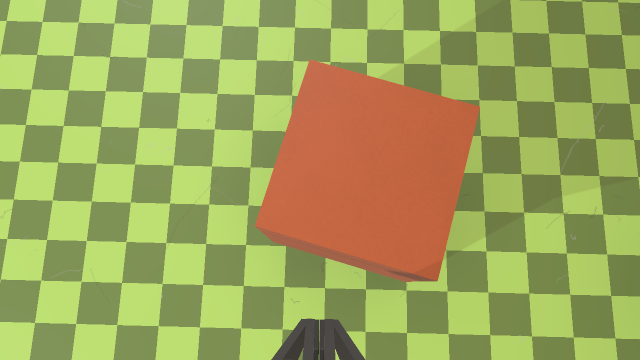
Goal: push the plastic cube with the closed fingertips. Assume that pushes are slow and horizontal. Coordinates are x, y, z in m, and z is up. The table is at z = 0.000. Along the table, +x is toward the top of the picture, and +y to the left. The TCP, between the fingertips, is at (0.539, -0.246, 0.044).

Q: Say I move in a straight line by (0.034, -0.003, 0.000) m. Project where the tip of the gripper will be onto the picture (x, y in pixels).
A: (330, 206)

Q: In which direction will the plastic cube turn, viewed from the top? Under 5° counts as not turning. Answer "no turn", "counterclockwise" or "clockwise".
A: clockwise
